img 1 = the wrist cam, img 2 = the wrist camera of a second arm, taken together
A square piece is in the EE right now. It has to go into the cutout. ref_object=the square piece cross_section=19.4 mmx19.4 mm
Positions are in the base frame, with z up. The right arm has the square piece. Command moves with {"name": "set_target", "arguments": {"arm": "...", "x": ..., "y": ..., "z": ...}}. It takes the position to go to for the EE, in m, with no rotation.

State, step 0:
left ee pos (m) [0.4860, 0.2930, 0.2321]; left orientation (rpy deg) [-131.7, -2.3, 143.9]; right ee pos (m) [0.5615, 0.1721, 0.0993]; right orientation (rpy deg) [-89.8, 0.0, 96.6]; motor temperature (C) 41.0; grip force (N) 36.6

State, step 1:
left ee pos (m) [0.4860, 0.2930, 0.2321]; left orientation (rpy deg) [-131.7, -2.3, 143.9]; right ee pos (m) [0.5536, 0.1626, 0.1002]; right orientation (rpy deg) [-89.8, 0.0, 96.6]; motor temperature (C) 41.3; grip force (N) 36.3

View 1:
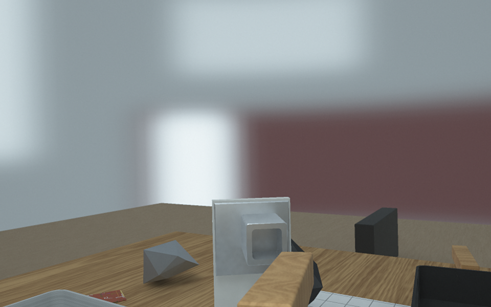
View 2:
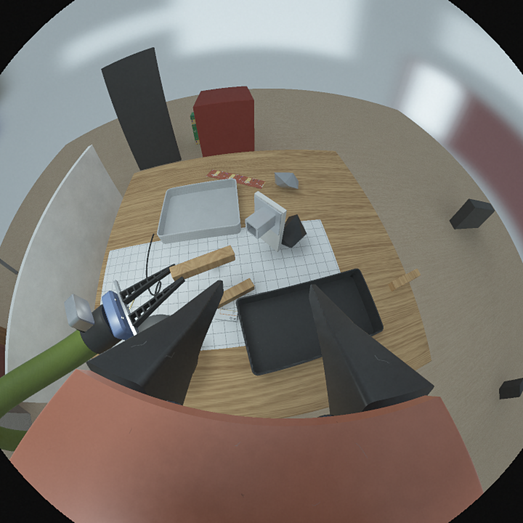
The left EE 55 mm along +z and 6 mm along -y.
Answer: {"name": "set_target", "arguments": {"arm": "left", "x": 0.4860, "y": 0.2870, "z": 0.2871}}

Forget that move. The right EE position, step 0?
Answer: [0.5615, 0.1721, 0.0993]
